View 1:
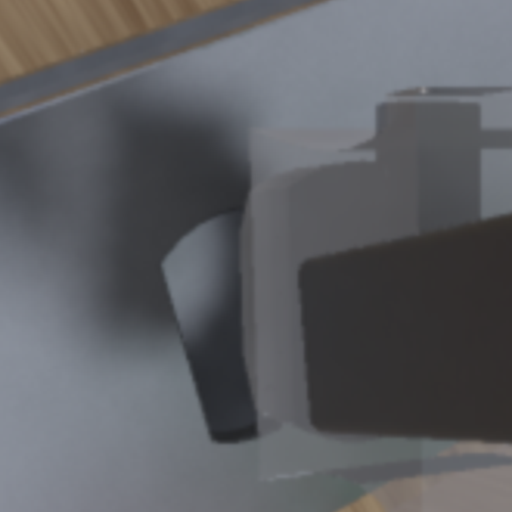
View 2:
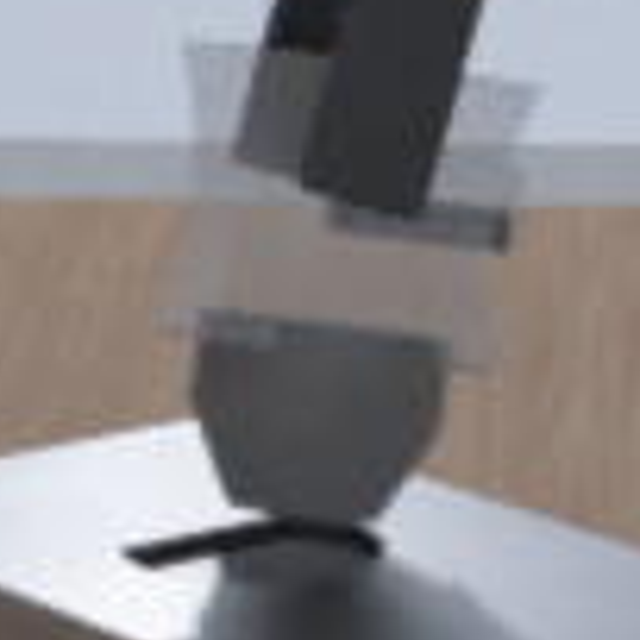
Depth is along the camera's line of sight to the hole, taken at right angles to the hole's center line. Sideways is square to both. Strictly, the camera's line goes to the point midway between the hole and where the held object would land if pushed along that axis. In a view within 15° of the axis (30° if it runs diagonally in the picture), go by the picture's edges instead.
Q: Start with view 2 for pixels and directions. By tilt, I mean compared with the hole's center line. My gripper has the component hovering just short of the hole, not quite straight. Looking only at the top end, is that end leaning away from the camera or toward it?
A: Away from the camera.
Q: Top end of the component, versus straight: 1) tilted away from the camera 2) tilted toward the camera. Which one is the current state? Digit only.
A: 1
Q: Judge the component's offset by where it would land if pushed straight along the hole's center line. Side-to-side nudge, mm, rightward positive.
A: -6.0 mm
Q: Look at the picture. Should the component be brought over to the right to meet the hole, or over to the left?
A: left
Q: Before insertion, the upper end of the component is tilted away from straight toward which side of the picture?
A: Right
